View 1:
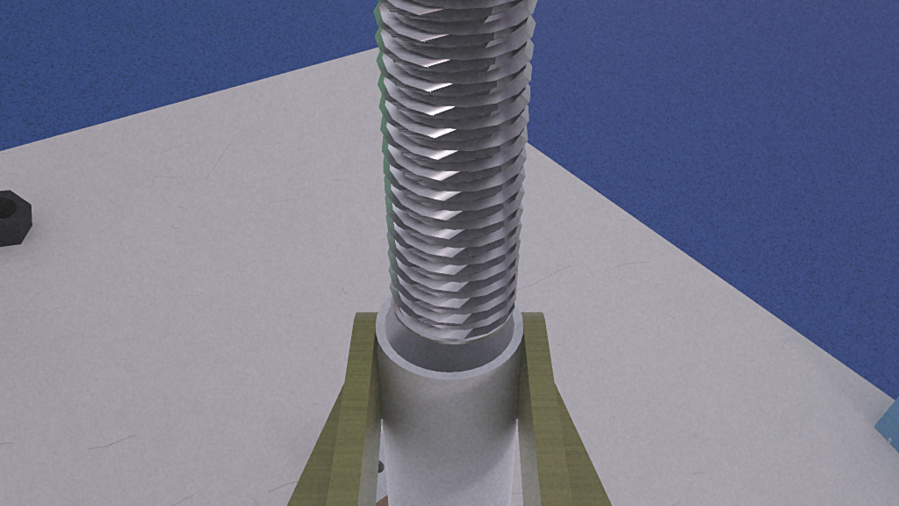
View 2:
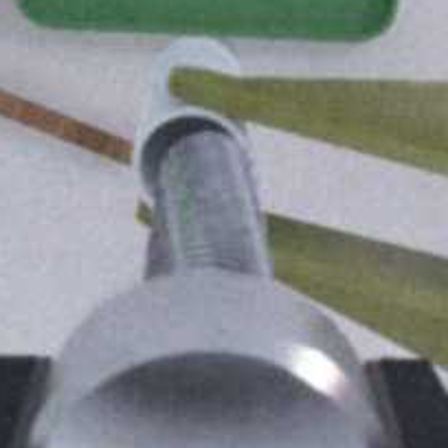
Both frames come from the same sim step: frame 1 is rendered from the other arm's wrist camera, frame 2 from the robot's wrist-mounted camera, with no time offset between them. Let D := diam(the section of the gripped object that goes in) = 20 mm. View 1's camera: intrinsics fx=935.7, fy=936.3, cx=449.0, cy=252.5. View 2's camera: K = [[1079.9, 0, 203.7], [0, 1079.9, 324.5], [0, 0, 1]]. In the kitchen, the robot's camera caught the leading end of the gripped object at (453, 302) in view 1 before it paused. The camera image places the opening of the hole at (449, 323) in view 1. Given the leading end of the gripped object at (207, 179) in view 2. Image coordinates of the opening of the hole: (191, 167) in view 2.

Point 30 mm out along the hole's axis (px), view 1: (449, 176)
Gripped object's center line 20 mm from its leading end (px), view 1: (454, 201)
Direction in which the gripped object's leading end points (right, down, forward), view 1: [0.00, 0.76, 0.65]
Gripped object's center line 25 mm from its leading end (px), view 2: (207, 220)
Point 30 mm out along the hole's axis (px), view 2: (188, 214)
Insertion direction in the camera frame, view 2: [0.00, -0.41, 0.91]
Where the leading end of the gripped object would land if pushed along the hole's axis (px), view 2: (207, 168)
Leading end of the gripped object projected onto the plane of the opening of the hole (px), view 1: (453, 338)
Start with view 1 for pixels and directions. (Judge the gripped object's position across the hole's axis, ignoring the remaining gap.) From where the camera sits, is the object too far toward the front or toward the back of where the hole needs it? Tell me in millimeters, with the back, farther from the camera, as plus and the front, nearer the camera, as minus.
-3.3 mm
